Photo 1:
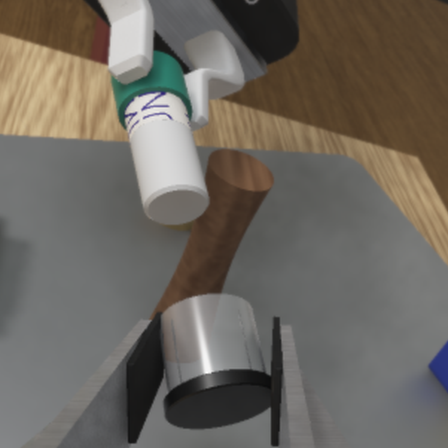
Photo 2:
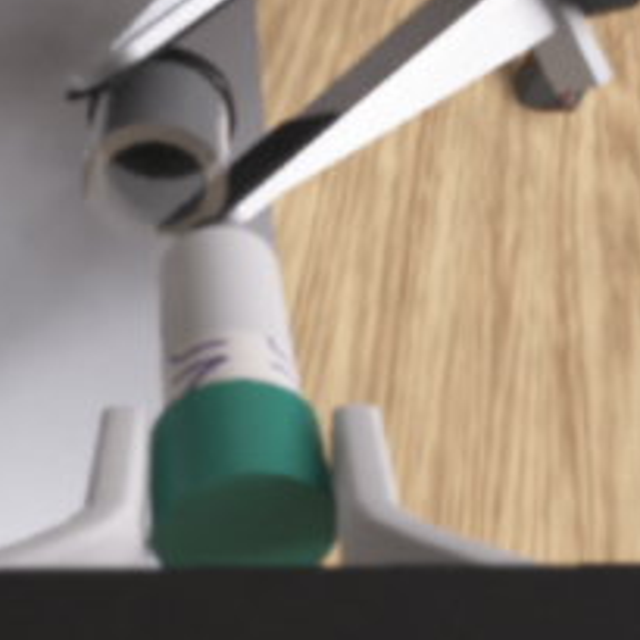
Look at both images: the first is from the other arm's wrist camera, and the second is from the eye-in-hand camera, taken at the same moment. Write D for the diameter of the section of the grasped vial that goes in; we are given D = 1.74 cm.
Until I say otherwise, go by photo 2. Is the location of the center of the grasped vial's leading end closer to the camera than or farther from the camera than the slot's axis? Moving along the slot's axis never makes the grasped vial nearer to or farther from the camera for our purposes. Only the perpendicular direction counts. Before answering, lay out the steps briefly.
Photo 2: tip at [217, 269], slot at [154, 184]
Photo 1: tip at [177, 208], slot at [205, 318]
Let g be the gap along the axis, d the offset away from photo 2's camera, and s the offset to the right in photo 2
s ≈ 10.7 mm
In photo 2 it looks 11.4 mm out along the axis: 0.57 g + 0.82 d - 0.04 s = 11.4
In photo 1 it looks 30.5 mm out along the axis: 0.88 g - 0.27 d + 0.39 s = 30.5
Solving: g = 28.3 mm, d = -5.3 mm
So: Closer
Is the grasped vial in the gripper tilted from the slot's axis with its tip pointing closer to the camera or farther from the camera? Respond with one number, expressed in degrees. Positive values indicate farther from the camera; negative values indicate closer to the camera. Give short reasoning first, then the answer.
If it were straight, the grasped vial would be seen about 39° from end-on
It's seen about 39° from end-on
Its rear end leans 39 - 39 = 0°
So: 0
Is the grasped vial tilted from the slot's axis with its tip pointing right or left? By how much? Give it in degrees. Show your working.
Tip at [217, 269]
30 mm back along its center line: [233, 423]
If it were straight, that would be at [214, 424]
The difference has a component of 19.1 px right
At about 8.12 px/mm, that's 19.1 / 8.12 = 2.4 mm
Its rear end leans asin(2.4 / 30) = 5° that way, so its tip points left
So: 5 degrees left
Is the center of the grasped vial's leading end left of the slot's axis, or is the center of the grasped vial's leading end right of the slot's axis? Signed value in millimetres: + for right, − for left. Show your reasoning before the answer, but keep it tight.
Tip at [217, 269], slot at [154, 184]
Gap along the axis ≈ 28.3 mm
Pushed straight in, it lands at [219, 164]
Its miss has a component of 62.9 px right
Scale that way ≈ 5.87 px/mm
Offset = 62.9 / 5.87 = 10.7 mm
So: 10.7
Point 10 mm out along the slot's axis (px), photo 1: [199, 286]
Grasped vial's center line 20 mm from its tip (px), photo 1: [164, 149]
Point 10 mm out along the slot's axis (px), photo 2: [151, 219]
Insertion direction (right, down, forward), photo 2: [0.00, -0.56, 0.83]
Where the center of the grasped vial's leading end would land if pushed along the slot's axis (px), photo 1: [193, 297]
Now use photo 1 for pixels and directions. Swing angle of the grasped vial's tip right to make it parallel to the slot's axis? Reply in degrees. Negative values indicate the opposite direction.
-2
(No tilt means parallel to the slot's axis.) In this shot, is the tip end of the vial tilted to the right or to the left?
It's tilted to the right.
